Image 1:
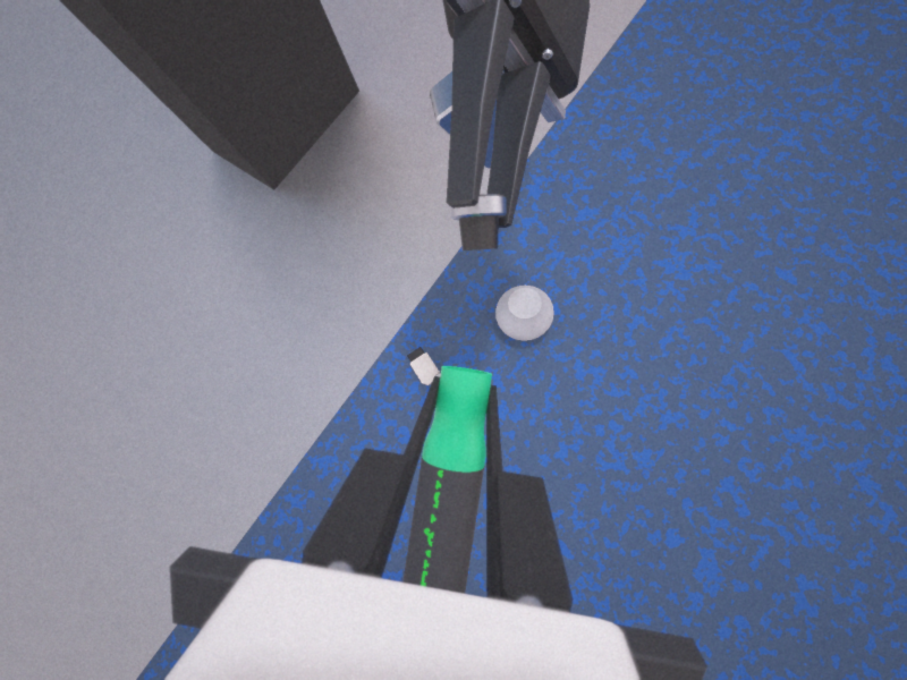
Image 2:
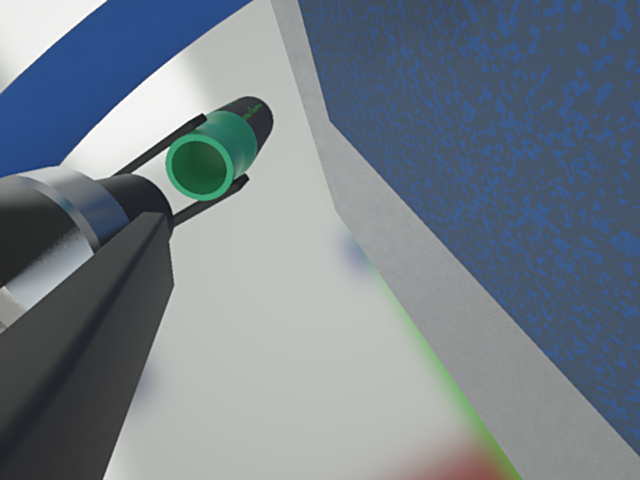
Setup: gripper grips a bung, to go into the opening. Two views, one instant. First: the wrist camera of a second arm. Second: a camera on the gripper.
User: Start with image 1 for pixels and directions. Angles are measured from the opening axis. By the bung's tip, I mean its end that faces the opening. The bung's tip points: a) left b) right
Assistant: b
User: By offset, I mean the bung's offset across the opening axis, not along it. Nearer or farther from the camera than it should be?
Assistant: farther
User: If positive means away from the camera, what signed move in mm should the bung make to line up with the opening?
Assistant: -5.7 mm
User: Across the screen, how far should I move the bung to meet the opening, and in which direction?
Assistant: 2.6 mm to the right
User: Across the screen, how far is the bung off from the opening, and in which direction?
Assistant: 2.6 mm to the left
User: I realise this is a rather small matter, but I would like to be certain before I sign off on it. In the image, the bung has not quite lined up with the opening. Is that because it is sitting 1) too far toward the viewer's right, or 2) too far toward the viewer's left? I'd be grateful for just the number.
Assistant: 2
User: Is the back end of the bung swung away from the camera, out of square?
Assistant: No
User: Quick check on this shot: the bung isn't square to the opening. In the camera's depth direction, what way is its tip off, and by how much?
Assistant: Away from the camera, 14°
